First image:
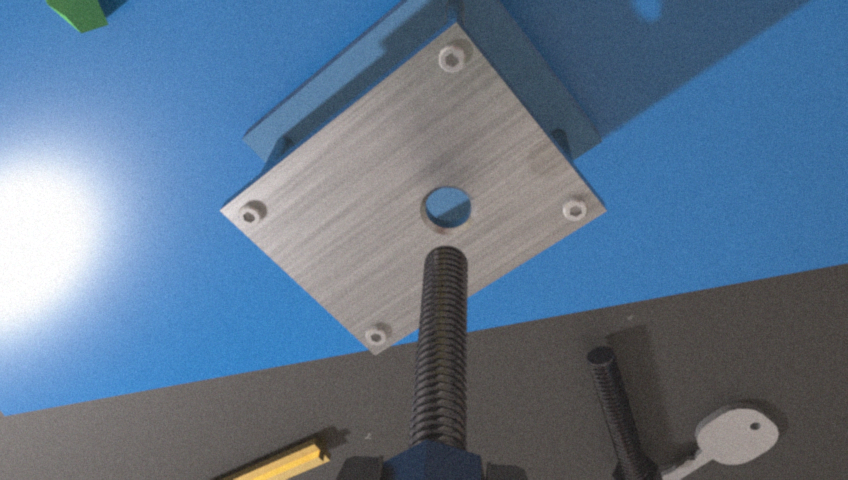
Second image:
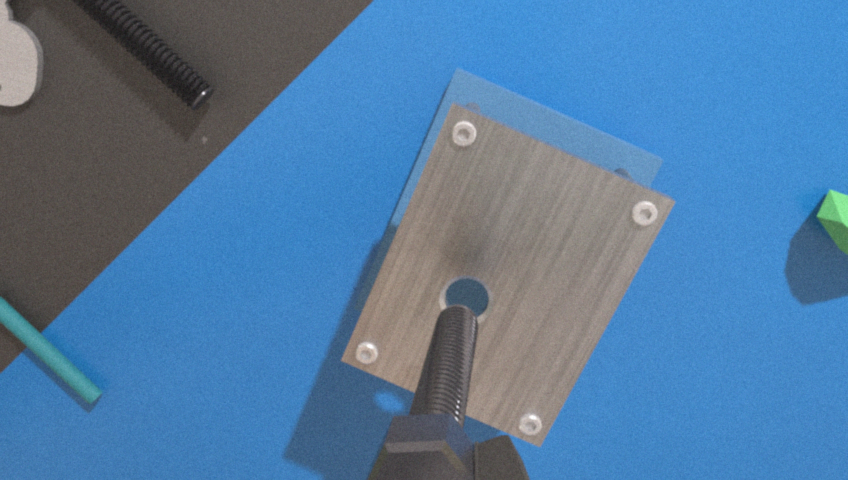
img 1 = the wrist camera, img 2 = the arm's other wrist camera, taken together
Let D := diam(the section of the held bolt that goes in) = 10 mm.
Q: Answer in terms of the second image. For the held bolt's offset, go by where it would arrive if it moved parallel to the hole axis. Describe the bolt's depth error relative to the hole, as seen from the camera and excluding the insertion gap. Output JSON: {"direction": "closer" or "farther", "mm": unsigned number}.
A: {"direction": "closer", "mm": 1.8}
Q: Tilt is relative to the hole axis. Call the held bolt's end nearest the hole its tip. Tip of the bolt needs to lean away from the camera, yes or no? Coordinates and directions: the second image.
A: No
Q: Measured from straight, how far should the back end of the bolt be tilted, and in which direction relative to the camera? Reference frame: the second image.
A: 2°, away from the camera
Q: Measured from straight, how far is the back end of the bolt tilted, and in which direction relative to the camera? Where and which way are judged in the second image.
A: 2°, toward the camera
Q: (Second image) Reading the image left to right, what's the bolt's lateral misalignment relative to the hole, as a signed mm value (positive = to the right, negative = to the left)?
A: -1.3 mm
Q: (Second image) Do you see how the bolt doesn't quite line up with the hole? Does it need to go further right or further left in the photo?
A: It needs to go further right.
